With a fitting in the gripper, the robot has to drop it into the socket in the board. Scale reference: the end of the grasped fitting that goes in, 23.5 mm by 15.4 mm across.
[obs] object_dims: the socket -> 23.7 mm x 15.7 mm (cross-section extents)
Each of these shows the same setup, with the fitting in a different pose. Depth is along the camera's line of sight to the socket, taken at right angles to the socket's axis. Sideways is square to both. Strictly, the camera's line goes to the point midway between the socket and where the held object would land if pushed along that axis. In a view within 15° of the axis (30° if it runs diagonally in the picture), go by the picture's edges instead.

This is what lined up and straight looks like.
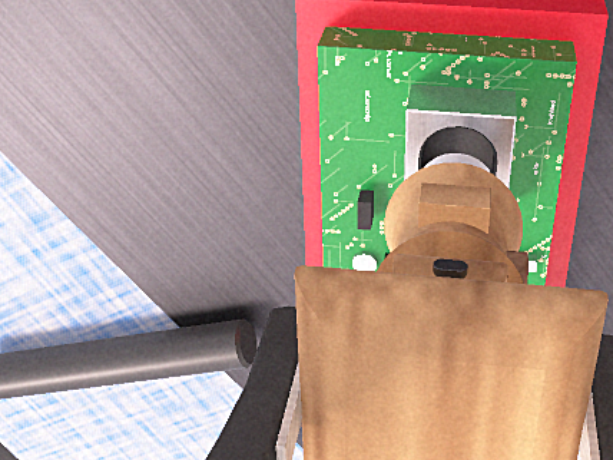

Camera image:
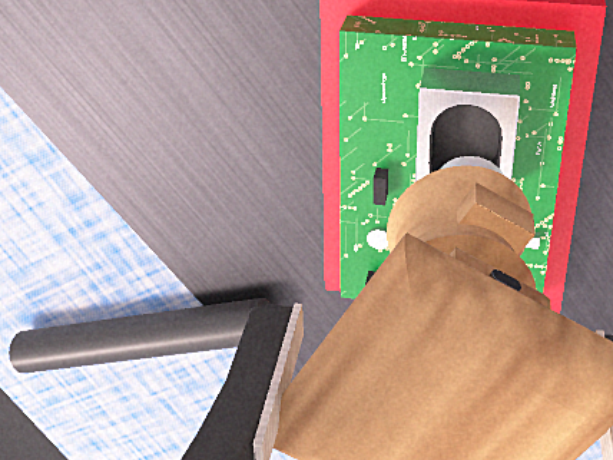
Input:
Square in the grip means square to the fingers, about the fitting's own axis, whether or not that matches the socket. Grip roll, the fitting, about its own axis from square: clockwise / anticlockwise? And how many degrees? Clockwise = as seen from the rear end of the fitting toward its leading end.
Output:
clockwise, 29°
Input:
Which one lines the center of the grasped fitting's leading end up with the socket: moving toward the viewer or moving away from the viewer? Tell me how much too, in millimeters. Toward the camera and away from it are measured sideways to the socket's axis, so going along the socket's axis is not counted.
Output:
away, 3.1 mm
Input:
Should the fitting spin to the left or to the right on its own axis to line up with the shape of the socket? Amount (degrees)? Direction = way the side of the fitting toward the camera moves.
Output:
left, 29°
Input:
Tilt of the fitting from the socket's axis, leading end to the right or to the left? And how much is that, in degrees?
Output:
left, 2°
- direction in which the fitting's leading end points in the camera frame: [0.11, -0.50, 0.86]
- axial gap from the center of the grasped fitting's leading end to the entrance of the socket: 25.1 mm

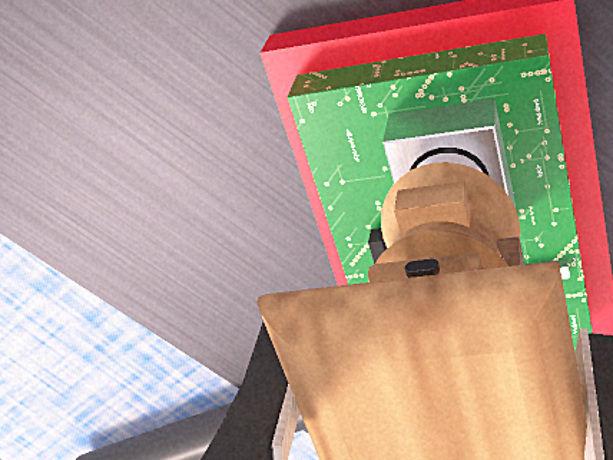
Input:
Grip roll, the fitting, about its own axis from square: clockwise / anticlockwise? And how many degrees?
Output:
anticlockwise, 14°
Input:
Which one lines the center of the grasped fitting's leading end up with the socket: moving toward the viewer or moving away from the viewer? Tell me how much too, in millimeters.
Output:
0.0 mm
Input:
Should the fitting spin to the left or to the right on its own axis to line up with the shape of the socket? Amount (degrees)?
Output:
0°
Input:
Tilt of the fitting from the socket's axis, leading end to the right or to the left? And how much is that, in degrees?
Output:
0°
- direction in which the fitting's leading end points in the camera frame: [0.10, -0.50, 0.86]
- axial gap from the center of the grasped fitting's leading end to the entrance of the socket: 0.2 mm

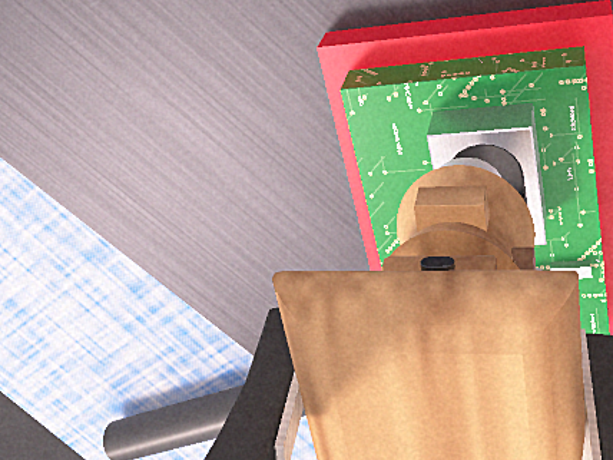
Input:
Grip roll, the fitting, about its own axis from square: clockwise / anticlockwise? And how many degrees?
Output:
anticlockwise, 9°
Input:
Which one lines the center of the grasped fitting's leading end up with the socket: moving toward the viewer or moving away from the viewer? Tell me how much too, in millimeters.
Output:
away, 5.2 mm
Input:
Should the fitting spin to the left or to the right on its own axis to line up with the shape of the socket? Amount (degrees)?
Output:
left, 3°
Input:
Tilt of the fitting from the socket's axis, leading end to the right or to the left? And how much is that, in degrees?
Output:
0°
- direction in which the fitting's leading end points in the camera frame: [0.17, -0.47, 0.87]
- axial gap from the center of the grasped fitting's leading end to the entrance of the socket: 13.0 mm

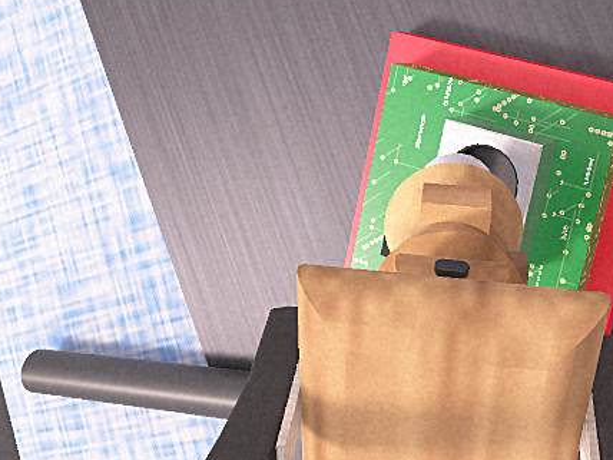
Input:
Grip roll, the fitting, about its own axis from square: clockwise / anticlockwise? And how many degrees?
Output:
clockwise, 1°
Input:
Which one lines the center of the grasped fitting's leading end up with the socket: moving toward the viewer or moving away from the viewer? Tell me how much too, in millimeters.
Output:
toward, 0.1 mm
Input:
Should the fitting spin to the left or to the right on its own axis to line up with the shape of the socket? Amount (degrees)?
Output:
right, 4°
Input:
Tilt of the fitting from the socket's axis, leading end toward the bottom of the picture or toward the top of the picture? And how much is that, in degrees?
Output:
up, 31°
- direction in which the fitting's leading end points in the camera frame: [0.11, -0.50, 0.86]
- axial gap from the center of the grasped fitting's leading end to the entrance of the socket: 10.5 mm

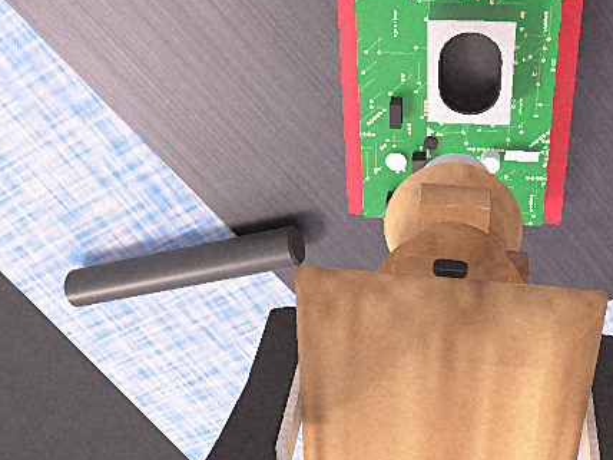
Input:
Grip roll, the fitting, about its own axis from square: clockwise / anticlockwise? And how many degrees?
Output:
0°
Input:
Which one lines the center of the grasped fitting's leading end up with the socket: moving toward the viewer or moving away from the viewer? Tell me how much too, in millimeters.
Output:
away, 1.0 mm
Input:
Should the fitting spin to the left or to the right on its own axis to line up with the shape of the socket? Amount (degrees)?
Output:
left, 2°
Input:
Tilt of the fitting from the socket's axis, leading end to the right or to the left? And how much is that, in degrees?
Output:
0°
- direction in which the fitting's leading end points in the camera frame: [0.11, -0.50, 0.86]
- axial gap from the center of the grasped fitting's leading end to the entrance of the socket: 58.8 mm

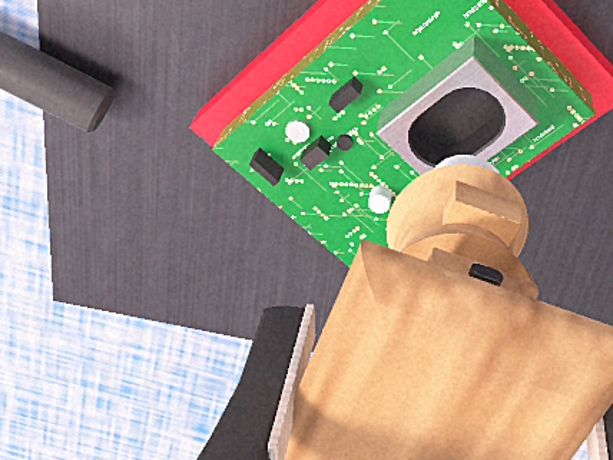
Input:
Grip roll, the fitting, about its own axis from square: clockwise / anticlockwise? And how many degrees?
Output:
clockwise, 19°
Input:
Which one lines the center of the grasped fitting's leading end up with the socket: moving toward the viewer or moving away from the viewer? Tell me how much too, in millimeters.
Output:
toward, 1.1 mm
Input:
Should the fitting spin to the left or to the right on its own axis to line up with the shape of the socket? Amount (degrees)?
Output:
right, 26°
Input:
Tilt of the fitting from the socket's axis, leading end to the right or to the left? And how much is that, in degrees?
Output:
0°
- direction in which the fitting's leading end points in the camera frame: [0.11, -0.50, 0.86]
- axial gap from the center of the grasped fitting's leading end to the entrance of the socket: 26.2 mm

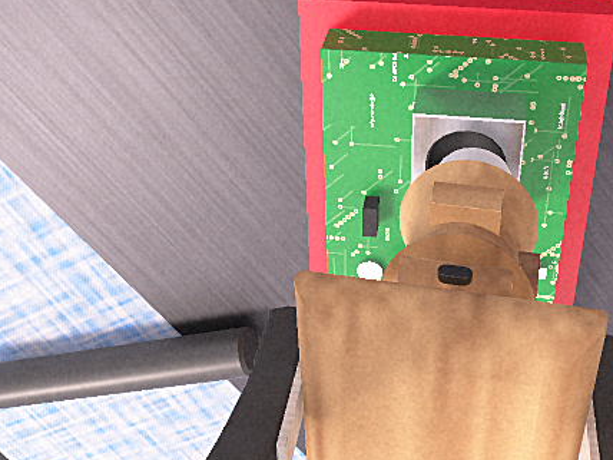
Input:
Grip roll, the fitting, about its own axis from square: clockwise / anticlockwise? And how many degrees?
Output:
0°
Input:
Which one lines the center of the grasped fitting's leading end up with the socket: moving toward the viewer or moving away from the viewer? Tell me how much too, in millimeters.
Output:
away, 0.4 mm
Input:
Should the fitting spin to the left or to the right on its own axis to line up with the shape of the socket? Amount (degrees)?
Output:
0°
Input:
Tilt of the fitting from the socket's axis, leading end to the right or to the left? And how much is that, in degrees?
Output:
right, 4°
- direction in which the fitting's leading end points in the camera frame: [0.17, -0.54, 0.82]
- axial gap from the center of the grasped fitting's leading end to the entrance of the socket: 4.3 mm
